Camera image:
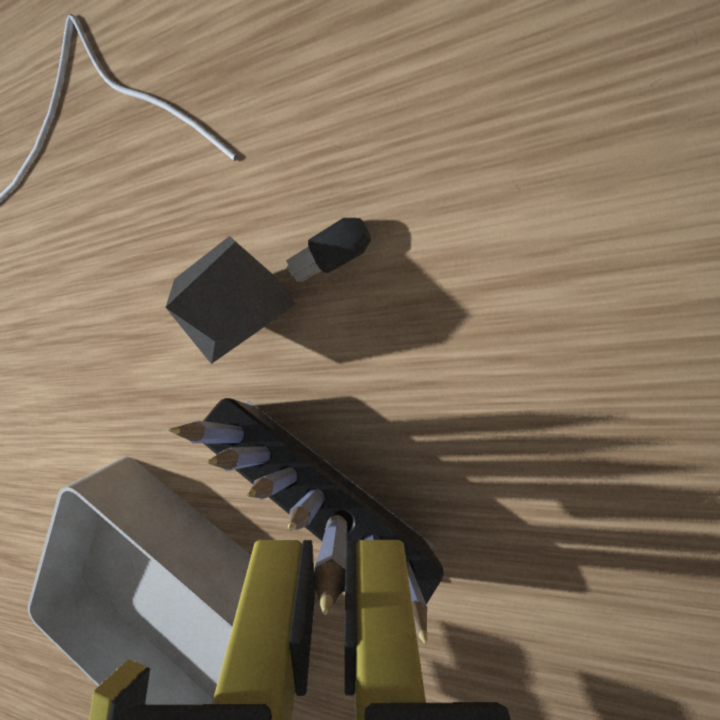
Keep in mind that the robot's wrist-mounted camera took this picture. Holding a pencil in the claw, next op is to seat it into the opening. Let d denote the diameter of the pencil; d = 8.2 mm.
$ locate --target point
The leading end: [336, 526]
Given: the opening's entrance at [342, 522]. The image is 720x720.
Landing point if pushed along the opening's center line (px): [339, 517]
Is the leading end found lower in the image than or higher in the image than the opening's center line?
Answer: Higher
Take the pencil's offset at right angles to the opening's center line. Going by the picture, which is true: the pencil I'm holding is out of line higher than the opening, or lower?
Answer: higher
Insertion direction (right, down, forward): [0.01, 0.23, 0.97]
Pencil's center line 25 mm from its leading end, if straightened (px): [332, 542]
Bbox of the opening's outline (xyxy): [331, 510, 353, 534]
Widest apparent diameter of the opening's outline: 23 px
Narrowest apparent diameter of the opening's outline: 21 px
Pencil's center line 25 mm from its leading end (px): [335, 538]
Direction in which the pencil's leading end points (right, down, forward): [-0.03, 0.27, 0.96]
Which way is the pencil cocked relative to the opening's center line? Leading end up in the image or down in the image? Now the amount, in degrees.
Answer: 2.7° down
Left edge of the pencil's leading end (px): [329, 526]
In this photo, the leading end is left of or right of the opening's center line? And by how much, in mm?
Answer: 1 mm left
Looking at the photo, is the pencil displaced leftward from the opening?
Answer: Yes
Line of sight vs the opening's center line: 11.5°
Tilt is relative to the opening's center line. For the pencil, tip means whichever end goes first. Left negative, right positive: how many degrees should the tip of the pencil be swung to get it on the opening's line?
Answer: 2.3°
